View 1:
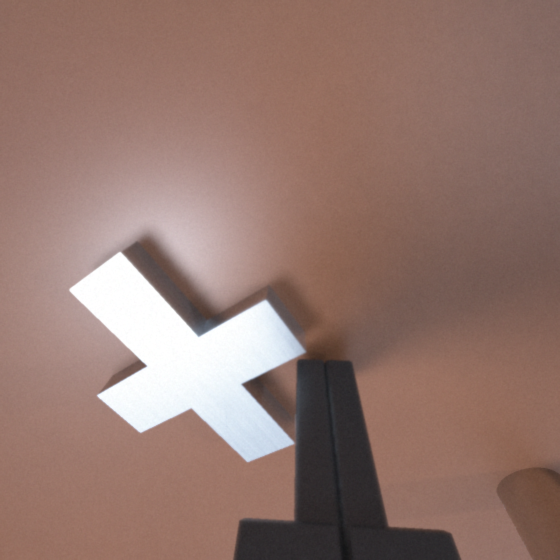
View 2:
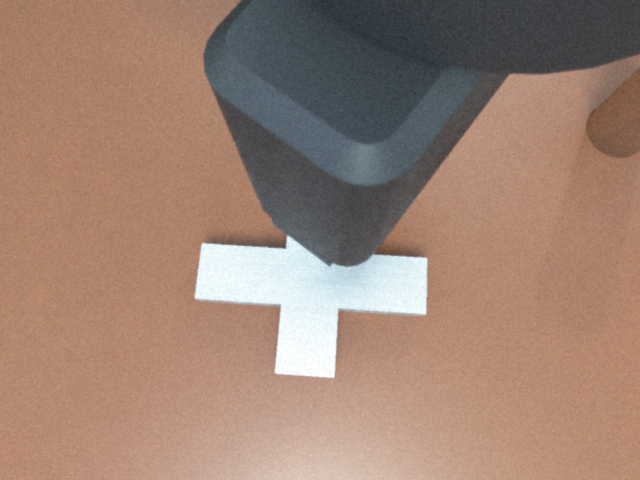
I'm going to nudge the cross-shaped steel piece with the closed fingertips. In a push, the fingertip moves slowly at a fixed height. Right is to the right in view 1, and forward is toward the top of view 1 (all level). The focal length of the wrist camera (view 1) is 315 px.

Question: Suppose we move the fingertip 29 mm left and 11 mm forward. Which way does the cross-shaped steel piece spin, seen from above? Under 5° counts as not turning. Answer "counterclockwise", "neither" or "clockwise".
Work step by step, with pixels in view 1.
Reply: The push goes from (323, 372) to (241, 344).
In view 1, it goes mostly left.
The center of mass is at (199, 364).
The push's line passes above the center of mass.
Pushing left, above the center of mass, turns it counterclockwise.
Answer: counterclockwise
